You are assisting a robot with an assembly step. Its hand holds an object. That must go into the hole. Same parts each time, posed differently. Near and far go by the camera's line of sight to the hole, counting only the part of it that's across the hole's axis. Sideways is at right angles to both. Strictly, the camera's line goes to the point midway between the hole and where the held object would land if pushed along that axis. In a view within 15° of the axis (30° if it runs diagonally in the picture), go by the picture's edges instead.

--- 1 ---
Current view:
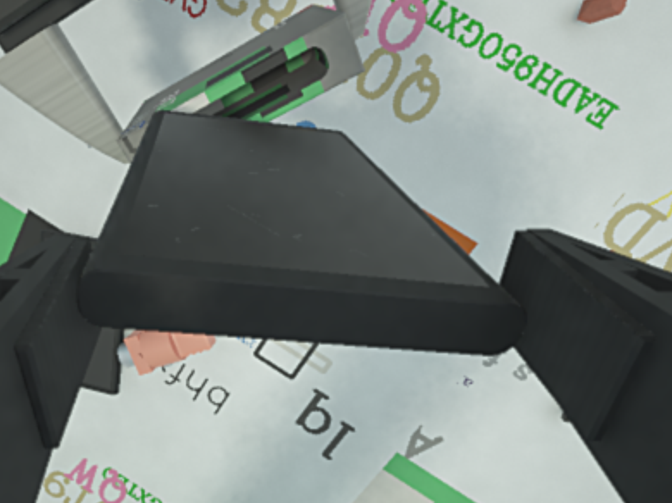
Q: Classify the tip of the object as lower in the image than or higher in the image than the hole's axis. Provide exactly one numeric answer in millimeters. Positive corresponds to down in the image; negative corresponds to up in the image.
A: 6.5

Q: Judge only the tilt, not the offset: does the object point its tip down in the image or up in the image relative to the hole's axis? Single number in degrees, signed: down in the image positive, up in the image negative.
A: 1

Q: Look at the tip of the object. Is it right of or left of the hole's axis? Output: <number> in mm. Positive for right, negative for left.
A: 4.3

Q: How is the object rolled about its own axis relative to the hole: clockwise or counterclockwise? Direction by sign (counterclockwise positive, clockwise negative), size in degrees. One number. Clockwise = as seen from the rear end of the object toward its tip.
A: -34

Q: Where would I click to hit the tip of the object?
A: (250, 135)

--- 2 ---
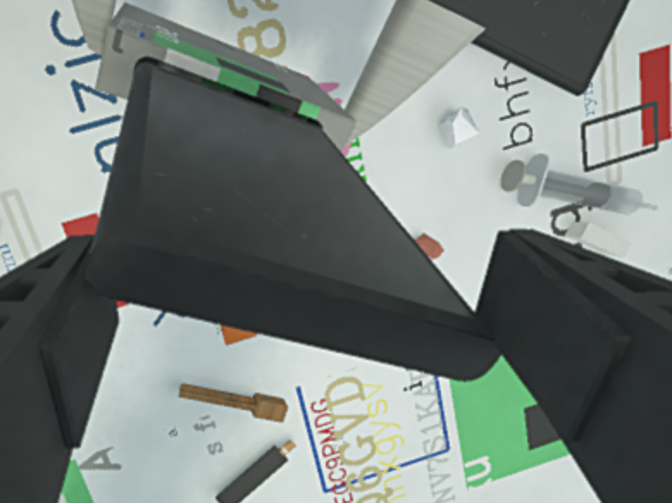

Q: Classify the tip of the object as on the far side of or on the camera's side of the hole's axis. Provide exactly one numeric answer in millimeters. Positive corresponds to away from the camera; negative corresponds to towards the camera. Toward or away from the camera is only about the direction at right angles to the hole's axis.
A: 0.1

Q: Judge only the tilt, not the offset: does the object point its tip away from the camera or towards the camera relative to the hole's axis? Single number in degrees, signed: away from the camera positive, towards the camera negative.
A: 0

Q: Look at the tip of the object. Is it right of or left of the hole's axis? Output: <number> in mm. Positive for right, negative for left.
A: -0.4

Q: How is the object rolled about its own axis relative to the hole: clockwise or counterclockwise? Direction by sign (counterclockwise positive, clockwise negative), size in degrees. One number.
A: 0

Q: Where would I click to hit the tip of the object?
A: (233, 111)

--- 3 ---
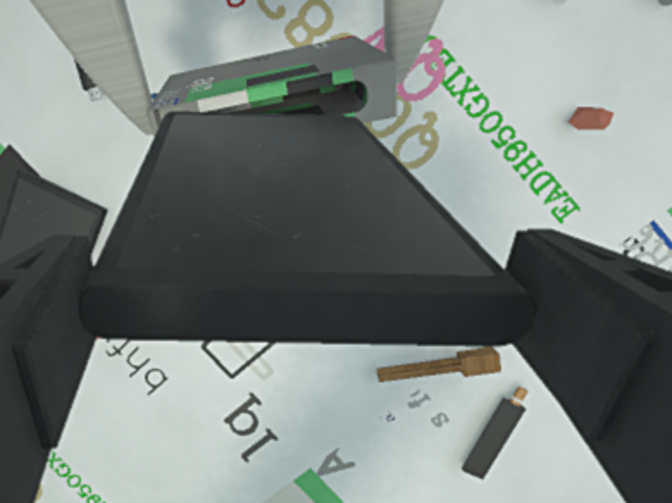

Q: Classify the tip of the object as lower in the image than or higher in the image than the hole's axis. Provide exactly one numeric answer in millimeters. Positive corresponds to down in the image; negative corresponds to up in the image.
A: 1.3

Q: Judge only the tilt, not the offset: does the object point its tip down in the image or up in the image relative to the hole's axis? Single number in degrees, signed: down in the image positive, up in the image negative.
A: 1

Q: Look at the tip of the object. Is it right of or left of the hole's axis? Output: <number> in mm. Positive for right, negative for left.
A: -4.1

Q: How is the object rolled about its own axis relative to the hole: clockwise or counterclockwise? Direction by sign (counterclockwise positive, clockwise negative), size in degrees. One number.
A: -13

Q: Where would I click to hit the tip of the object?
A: (262, 128)

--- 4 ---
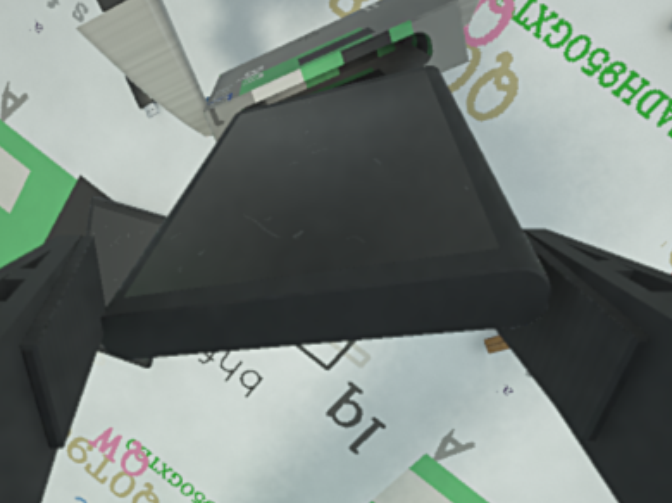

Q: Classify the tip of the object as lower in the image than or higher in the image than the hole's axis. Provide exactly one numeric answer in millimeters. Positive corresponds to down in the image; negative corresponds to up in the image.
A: 2.6

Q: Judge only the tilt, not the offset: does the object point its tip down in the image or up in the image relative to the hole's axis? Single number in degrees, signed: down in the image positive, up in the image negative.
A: -3

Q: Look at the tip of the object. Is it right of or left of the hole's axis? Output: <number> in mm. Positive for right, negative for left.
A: -1.0

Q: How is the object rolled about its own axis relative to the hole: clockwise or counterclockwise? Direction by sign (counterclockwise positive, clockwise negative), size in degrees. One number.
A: -8

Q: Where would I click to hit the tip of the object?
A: (330, 104)

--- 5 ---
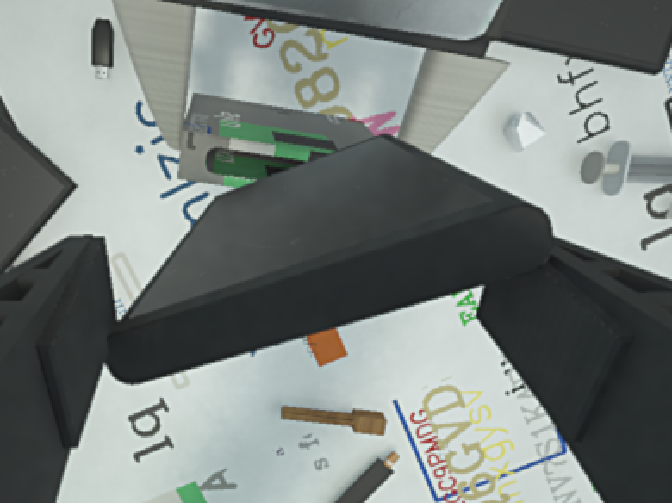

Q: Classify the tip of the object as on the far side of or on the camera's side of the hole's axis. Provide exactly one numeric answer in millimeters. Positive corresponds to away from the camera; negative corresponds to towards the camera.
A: -5.5

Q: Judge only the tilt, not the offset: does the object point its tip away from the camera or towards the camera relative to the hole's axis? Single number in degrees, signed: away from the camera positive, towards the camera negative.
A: 12

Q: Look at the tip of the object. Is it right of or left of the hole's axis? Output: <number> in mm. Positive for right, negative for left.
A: 2.9

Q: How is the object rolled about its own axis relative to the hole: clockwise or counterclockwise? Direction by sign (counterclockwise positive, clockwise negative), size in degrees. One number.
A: 31

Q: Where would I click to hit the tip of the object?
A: (300, 179)

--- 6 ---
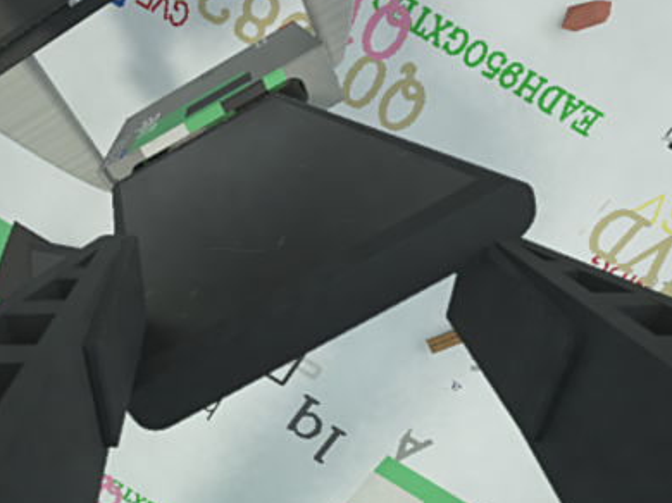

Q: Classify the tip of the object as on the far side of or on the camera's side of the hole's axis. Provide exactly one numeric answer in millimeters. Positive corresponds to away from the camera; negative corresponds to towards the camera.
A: 2.9

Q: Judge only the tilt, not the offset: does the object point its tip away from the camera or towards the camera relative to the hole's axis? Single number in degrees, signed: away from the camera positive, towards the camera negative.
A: 6

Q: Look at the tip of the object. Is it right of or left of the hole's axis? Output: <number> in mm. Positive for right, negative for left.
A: -5.3

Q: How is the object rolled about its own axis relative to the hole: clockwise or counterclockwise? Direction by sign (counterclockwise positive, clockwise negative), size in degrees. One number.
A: -3

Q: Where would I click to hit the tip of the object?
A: (200, 151)

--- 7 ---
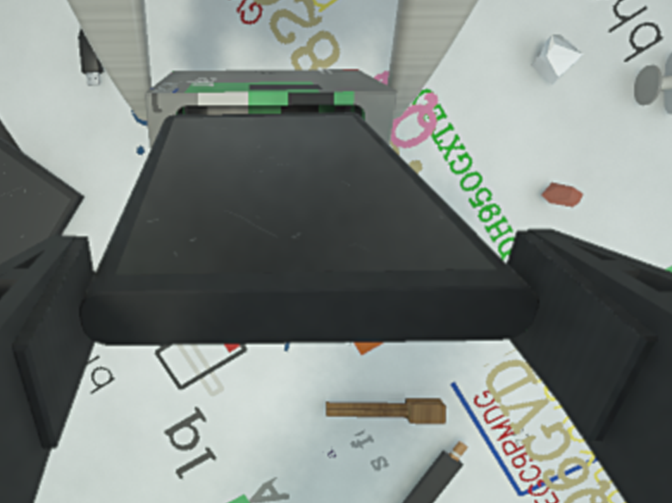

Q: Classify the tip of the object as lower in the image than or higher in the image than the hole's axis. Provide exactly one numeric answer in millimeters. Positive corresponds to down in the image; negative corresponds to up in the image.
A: 0.0

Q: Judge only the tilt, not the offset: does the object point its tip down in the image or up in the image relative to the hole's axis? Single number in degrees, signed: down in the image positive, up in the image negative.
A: -2

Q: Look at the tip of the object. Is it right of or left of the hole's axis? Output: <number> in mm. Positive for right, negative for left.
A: -2.9

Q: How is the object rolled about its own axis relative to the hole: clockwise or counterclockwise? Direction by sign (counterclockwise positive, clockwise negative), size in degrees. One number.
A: 0

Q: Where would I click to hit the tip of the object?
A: (261, 128)
